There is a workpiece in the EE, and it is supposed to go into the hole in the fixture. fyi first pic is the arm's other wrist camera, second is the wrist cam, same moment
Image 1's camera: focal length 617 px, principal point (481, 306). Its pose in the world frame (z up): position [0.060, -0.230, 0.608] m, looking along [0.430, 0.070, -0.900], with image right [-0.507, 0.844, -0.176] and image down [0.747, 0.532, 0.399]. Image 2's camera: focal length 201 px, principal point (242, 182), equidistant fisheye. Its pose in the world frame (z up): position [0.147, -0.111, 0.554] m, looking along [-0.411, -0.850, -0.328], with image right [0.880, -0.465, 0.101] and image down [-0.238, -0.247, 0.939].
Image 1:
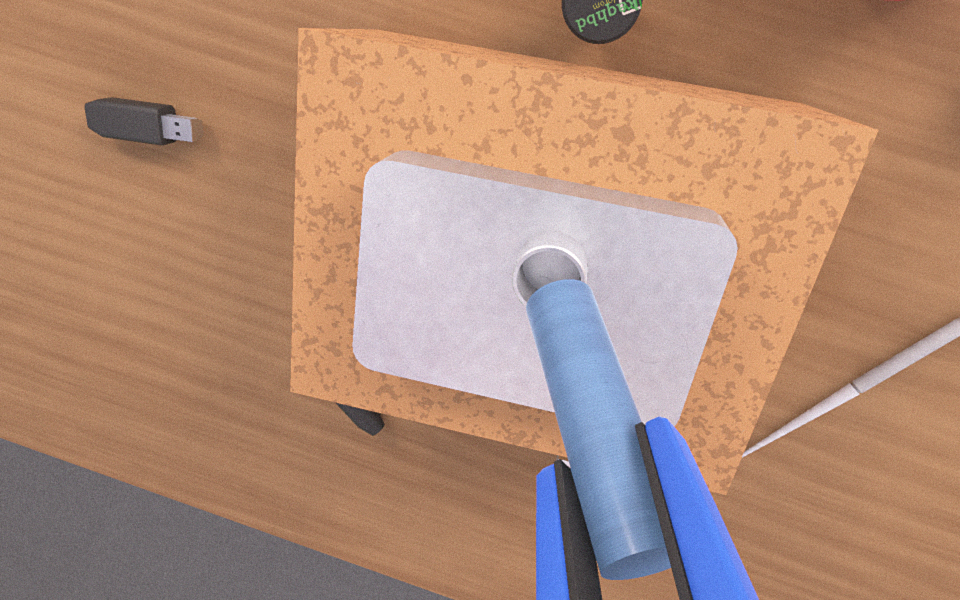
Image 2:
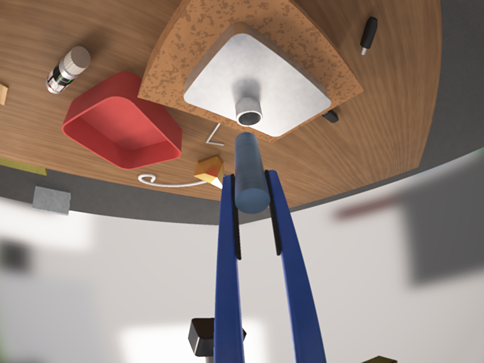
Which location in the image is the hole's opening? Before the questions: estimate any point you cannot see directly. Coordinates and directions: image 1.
(548, 281)
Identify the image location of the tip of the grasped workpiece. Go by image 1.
(559, 302)
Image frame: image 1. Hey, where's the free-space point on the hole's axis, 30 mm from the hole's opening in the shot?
(535, 339)
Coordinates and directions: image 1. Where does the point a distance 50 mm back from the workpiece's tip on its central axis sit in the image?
(641, 550)
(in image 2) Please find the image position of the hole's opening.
(249, 119)
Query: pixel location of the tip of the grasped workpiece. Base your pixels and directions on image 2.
(246, 142)
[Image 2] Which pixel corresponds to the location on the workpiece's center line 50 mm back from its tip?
(252, 198)
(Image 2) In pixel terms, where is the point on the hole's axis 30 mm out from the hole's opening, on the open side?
(255, 160)
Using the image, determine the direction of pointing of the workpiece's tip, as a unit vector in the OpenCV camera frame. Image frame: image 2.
[-0.04, -0.61, 0.79]
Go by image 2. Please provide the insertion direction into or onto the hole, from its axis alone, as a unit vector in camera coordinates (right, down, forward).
[-0.10, -0.94, 0.33]
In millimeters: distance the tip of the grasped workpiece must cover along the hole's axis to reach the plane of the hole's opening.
17.4 mm
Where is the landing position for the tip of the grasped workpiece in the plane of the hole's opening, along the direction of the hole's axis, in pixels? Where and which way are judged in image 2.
(243, 119)
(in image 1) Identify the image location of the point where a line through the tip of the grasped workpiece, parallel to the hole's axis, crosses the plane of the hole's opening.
(564, 272)
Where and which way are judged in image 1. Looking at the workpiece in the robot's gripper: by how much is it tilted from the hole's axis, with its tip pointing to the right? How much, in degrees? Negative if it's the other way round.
-22.0
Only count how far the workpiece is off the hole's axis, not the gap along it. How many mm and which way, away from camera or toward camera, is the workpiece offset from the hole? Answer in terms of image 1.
2.8 mm toward the camera.
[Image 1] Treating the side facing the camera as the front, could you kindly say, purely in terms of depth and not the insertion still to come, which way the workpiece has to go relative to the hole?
Toward the back
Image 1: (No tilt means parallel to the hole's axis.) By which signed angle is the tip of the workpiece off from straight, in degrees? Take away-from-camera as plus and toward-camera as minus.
-25.3°
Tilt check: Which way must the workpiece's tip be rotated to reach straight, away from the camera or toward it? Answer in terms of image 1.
The tip must be rotated 25.3° away from the camera.
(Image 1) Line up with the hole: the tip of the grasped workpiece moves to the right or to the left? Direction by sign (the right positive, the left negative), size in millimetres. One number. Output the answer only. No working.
-3.2
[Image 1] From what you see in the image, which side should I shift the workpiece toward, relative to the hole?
The left
